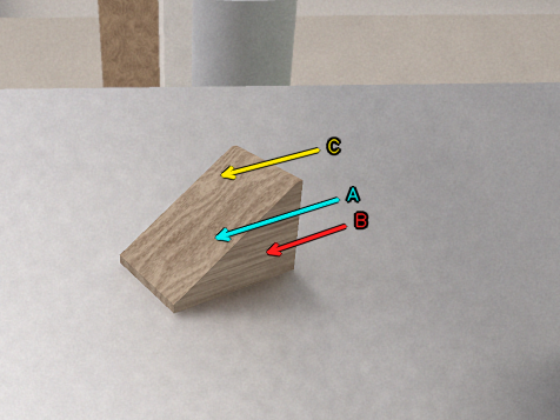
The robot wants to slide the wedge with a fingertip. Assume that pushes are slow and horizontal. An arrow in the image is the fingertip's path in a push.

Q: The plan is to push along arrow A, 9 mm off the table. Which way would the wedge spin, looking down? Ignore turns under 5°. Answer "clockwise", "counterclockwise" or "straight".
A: straight
